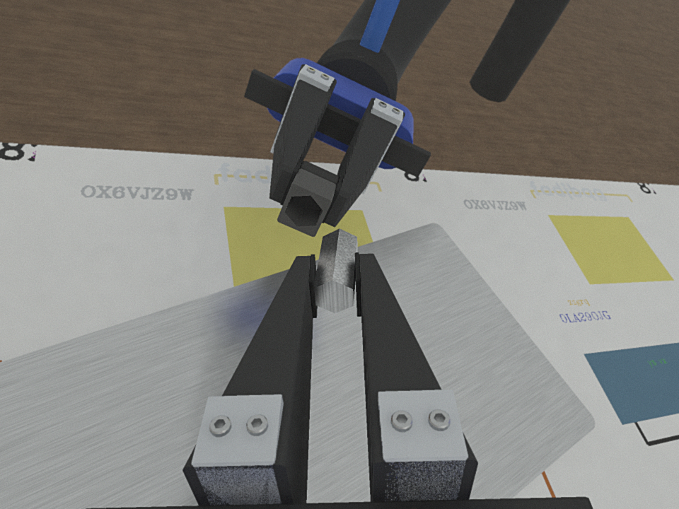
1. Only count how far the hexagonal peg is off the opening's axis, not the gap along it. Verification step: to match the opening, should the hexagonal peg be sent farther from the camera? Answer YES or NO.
NO

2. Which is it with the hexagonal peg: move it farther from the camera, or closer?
Move it closer to the camera, 4 mm.

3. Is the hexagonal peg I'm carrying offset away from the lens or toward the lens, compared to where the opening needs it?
It's offset away from the lens.

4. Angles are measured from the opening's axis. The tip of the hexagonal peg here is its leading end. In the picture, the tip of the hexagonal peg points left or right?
left

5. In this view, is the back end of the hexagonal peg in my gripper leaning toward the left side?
No

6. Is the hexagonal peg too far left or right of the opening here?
right

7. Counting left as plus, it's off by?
-18 mm

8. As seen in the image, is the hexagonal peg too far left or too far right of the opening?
Too far right

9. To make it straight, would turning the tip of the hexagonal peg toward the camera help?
No
